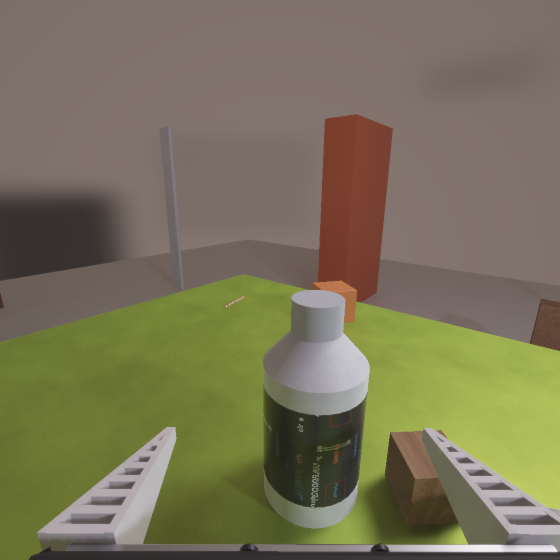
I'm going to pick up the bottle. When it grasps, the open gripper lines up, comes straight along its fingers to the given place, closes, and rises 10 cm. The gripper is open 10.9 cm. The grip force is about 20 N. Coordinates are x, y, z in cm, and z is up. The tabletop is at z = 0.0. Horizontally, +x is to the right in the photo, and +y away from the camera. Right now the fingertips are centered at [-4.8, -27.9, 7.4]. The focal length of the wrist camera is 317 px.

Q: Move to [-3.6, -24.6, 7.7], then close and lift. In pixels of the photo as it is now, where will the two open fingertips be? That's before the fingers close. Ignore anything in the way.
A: [216, 381] and [418, 382]

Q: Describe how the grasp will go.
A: It's held firmly, and lifts cleanly.

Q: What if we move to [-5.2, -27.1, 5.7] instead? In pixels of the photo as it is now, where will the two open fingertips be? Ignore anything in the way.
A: [175, 449] and [401, 450]

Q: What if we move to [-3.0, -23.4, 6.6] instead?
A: [232, 386] and [418, 387]

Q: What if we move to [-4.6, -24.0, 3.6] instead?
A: [204, 436] and [388, 437]

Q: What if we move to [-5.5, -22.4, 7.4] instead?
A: [192, 364] and [371, 365]

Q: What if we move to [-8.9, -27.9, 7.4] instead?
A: [81, 432] and [329, 433]

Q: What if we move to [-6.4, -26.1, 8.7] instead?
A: [152, 383] and [376, 384]

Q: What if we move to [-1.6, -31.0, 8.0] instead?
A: [238, 486] and [554, 487]
